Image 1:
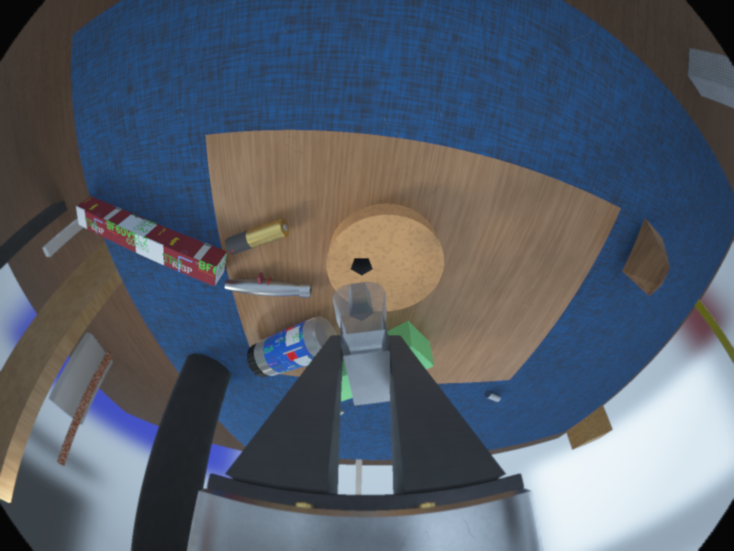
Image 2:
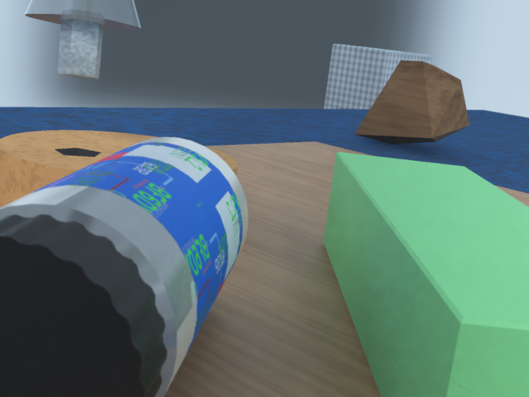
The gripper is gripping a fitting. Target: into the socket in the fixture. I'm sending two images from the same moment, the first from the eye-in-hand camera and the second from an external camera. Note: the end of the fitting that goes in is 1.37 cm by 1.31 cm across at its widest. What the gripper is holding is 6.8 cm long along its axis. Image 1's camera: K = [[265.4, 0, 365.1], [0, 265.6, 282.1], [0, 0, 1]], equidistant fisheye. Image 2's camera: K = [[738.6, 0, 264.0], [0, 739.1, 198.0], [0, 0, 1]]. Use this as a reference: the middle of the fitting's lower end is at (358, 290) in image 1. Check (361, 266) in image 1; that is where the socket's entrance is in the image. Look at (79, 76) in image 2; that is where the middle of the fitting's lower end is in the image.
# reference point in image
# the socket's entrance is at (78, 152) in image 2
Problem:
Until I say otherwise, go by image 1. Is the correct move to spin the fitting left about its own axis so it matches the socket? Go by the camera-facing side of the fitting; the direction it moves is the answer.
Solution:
No
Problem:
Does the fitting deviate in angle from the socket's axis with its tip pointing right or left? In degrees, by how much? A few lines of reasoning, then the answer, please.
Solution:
Tip at (358, 290)
50 mm back along its center line: (365, 350)
If it were straight, that would be at (356, 356)
The difference has a component of 9.2 px right
At about 2.07 px/mm, that's 9.2 / 2.07 = 4.4 mm
Its rear end leans asin(4.4 / 50) = 5° that way, so its tip points left
Final answer: Left, 5°
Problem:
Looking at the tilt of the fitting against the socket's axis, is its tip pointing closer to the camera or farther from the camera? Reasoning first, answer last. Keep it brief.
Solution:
Tip at (358, 290)
50 mm back along its center line: (365, 350)
If it were straight, that would be at (356, 356)
The difference has a component of 5.3 px closer to the camera
At about 1.19 px/mm, that's 5.3 / 1.19 = 4.5 mm
Its rear end leans asin(4.5 / 50) = 5° that way, so its tip points farther from the camera
Final answer: Farther
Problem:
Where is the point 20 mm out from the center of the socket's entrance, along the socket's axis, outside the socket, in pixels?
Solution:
(361, 284)
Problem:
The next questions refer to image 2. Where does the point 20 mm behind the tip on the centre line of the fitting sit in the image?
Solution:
(84, 15)
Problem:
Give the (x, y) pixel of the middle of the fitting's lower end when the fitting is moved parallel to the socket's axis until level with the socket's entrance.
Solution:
(74, 152)
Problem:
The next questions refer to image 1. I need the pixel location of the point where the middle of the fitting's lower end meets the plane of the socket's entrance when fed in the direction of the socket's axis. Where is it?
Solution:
(359, 266)
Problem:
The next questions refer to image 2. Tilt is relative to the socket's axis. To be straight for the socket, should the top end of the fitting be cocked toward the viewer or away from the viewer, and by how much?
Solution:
Toward the viewer, 7°
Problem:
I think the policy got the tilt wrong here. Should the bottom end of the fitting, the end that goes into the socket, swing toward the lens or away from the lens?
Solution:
away
